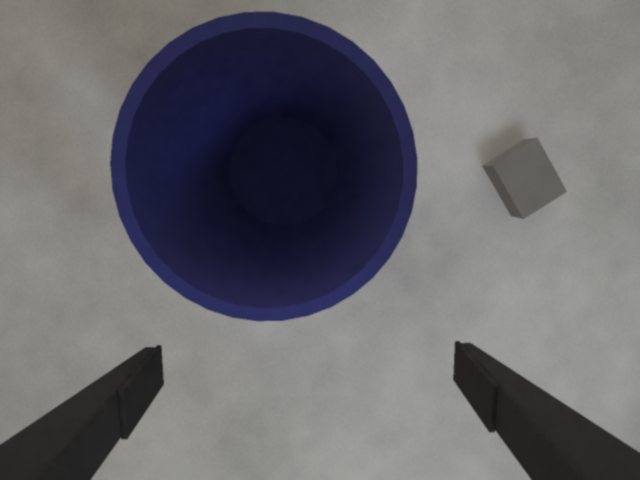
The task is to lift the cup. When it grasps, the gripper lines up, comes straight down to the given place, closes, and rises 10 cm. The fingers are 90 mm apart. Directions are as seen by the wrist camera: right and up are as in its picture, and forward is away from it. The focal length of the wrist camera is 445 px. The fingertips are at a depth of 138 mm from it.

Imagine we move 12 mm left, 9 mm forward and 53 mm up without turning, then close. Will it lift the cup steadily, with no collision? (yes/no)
yes

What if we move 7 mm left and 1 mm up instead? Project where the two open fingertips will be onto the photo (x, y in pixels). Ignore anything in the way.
(140, 361) and (431, 357)

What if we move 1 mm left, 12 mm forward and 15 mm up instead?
(171, 310) and (438, 307)
